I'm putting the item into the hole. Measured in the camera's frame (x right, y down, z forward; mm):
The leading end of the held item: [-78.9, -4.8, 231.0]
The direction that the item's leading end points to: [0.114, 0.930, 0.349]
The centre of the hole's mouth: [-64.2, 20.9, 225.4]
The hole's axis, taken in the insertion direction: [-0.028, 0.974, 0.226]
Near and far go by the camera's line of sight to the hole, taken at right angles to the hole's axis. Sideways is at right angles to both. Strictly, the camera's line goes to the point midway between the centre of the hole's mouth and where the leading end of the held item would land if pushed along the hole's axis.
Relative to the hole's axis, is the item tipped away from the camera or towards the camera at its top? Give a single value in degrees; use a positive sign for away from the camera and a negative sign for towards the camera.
-5
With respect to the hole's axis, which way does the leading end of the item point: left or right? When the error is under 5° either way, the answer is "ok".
right
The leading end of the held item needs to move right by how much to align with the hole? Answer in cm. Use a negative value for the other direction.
+1.13
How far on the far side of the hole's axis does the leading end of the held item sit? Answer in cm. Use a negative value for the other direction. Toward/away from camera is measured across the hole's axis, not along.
+1.53
